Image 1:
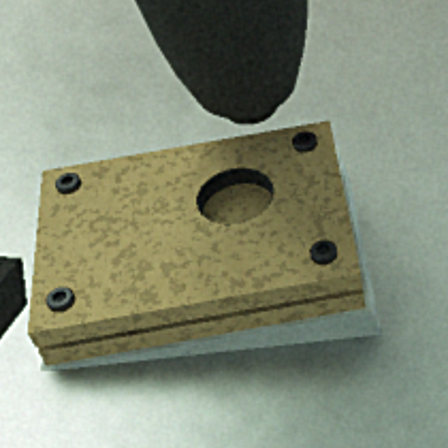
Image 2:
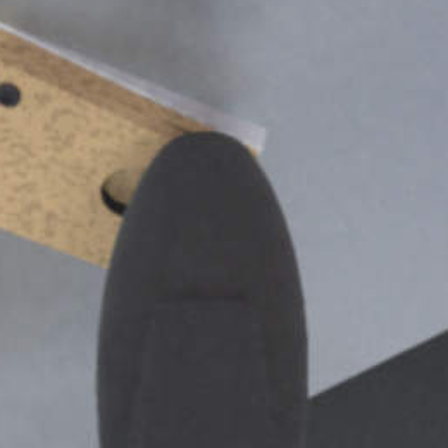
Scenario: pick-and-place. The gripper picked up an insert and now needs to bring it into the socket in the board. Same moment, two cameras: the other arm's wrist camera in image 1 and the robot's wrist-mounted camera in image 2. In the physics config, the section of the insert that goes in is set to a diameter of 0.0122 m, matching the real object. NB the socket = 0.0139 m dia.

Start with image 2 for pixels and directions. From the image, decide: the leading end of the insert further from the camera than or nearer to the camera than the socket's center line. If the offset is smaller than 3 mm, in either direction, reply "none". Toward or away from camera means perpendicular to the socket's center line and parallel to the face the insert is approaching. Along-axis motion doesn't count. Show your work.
Image 2: tip at (204, 154), socket at (135, 194)
Image 1: tip at (251, 106), socket at (235, 195)
Let g be the gap along the axis, d the offset away from image 2's camera, and s the offset to the right in image 2
s ≈ 13.0 mm
In image 2 it looks -8.8 mm out along the axis: 0.67 g + 0.74 d - 0.05 s = -8.8
In image 1 it looks 15.8 mm out along the axis: 0.71 g - 0.66 d + 0.23 s = 15.8
Solving: g = 4.2 mm, d = -14.9 mm
=> nearer

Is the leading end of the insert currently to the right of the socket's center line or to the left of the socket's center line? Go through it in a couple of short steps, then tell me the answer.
Tip at (204, 154), socket at (135, 194)
Gap along the axis ≈ 4.1 mm
Pushed straight in, it lands at (204, 140)
Its miss has a component of 66.1 px to the right
Scale that way ≈ 5.07 px/mm
Offset = 66.1 / 5.07 = 13.0 mm
=> right
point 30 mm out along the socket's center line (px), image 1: (200, 66)
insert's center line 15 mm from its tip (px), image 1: (236, 44)
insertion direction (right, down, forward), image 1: [0.10, 0.67, 0.73]
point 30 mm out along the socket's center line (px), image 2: (124, 307)
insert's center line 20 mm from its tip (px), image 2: (203, 230)
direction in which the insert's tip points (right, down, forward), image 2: [0.05, -0.77, 0.63]
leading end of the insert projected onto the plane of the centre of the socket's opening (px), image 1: (254, 122)
